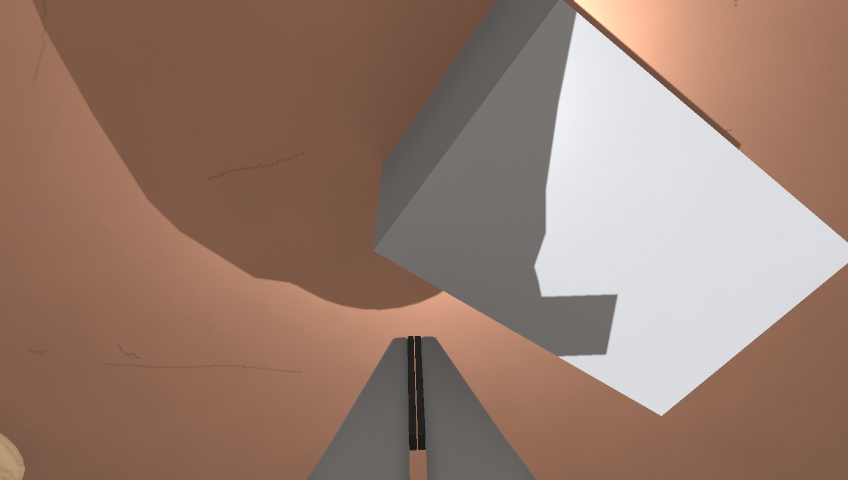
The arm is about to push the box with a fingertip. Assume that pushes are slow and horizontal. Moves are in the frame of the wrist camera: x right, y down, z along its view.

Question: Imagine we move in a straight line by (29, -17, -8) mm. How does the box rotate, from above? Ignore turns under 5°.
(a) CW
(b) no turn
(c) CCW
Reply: b

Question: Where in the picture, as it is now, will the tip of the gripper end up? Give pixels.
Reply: (547, 271)

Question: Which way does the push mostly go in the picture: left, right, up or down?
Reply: right

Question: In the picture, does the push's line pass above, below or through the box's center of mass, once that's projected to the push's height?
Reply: Through it

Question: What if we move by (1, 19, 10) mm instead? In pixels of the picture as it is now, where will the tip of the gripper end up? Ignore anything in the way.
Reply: (419, 410)

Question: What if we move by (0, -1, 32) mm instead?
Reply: (418, 318)
